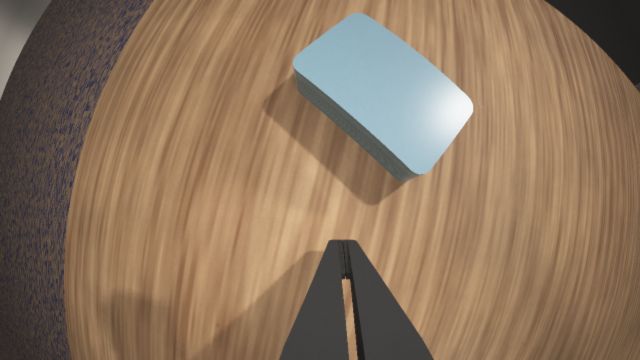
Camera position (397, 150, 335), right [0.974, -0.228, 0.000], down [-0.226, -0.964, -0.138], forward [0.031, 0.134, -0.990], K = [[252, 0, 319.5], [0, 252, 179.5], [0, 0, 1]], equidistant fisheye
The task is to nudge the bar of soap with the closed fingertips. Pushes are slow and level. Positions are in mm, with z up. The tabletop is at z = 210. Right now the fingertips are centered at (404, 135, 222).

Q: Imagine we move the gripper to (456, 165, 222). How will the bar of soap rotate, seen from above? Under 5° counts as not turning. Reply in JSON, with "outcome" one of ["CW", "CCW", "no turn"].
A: {"outcome": "CCW"}

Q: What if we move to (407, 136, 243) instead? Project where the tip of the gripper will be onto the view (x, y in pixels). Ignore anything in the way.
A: (354, 244)

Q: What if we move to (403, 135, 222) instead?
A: (339, 243)
